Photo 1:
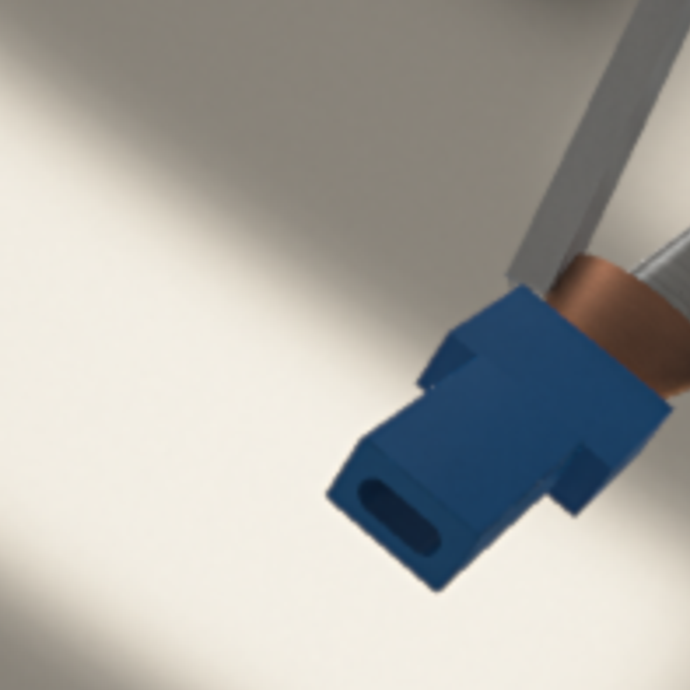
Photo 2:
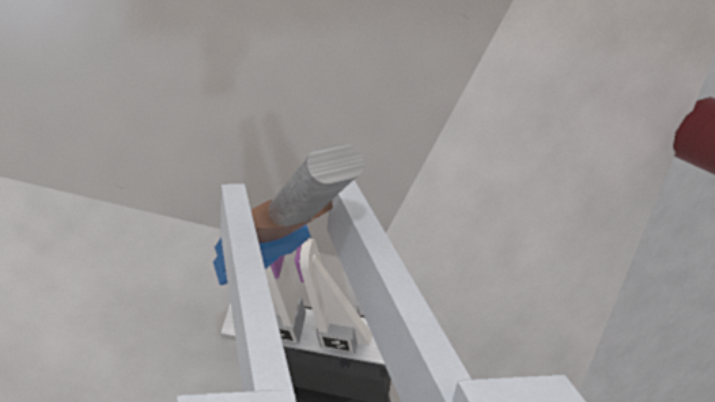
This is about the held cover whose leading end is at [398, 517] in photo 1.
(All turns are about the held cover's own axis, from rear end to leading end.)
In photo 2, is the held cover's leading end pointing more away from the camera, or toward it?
Away
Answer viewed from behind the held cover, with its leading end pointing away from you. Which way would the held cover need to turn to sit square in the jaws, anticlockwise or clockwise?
Clockwise
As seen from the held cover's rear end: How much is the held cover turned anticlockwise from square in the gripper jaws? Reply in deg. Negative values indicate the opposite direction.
+14
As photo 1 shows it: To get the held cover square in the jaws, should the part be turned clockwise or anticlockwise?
Anticlockwise
